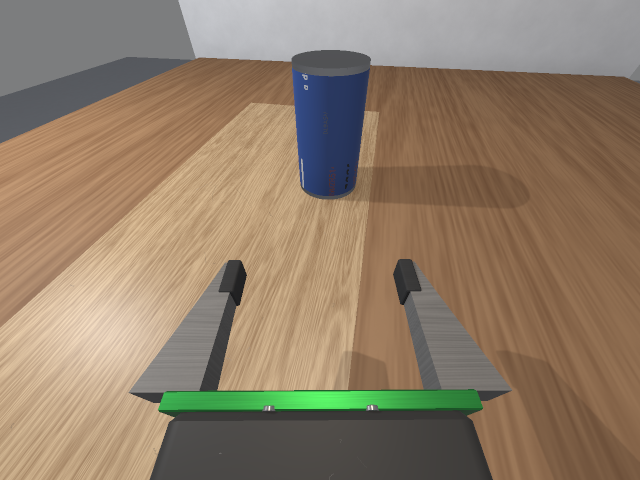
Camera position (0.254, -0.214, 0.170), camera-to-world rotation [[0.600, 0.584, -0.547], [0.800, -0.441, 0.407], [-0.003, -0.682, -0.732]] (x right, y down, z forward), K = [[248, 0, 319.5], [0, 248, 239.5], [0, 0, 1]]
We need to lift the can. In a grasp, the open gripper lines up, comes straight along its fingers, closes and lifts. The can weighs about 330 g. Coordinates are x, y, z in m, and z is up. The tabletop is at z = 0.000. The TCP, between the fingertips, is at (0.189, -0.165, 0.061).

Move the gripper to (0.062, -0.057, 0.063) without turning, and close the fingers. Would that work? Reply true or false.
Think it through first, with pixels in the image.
Open fingertips: (288, 131) and (370, 131)
Their height above the table: 0.063 m
Way in: clear.
The fingers overlap it by 0.029 m from their tips.
Width at the pads: 0.064 m
Once gripped, the pads press on it about 10° from head-on.
Weight: about 330 g
Center of mass: (329, 131)
The pads can hold that.
Answer: true

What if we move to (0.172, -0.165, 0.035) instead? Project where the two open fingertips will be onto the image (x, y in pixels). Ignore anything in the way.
(242, 274) and (366, 274)

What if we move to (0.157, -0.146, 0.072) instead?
(246, 207) and (379, 206)

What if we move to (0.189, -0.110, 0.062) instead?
(324, 223) and (454, 223)
